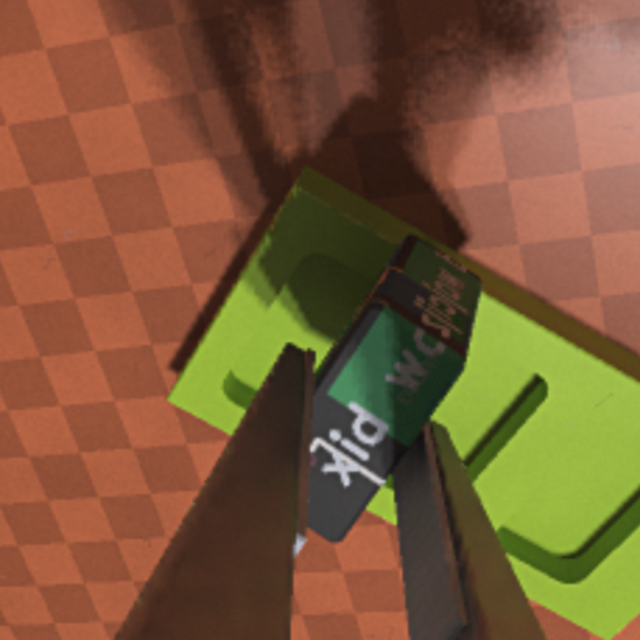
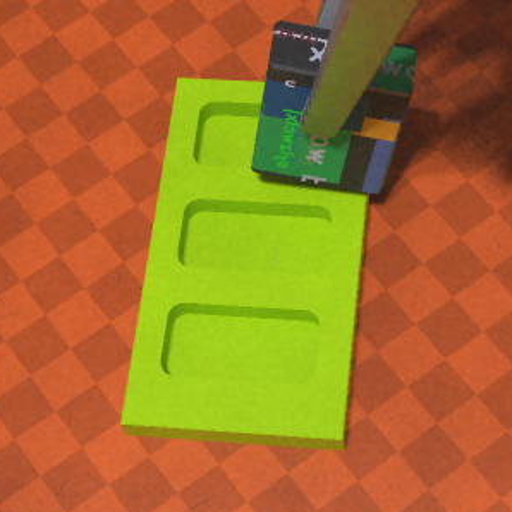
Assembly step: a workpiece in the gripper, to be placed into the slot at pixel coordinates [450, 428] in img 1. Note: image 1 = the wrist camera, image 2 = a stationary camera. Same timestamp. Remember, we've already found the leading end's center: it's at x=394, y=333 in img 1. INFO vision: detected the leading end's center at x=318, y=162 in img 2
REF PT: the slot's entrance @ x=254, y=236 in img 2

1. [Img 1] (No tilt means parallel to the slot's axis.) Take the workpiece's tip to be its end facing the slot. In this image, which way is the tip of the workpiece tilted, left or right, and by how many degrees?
Right, 3.4 degrees

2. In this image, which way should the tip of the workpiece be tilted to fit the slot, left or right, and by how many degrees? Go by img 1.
Left, 3.4 degrees

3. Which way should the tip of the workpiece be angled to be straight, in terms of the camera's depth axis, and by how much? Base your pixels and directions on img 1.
Toward the camera, 14.5°

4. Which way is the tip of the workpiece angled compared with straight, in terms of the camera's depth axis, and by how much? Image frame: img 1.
Away from the camera, 14.5°

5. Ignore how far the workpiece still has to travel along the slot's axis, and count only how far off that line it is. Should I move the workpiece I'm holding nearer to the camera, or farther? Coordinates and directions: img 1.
I should move it farther.

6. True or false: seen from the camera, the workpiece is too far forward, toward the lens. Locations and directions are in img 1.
True
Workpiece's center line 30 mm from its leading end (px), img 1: x=358, y=416
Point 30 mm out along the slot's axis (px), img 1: x=436, y=574
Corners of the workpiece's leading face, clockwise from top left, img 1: x=410, y=235, x=480, y=281, x=378, y=427, x=312, y=383
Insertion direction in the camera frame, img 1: [0.17, -0.45, 0.88]
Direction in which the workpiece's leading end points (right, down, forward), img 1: [0.20, -0.20, 0.96]
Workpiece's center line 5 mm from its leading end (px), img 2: x=322, y=147
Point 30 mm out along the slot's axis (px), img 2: x=237, y=163
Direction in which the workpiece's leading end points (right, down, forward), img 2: [-0.17, 0.47, 0.86]
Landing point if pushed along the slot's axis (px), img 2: x=319, y=171
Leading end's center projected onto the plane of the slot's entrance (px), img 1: x=397, y=319

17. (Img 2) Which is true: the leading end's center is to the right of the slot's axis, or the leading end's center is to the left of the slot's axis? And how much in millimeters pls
Right, 17 mm

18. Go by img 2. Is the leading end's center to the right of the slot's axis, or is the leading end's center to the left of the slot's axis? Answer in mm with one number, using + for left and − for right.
-17
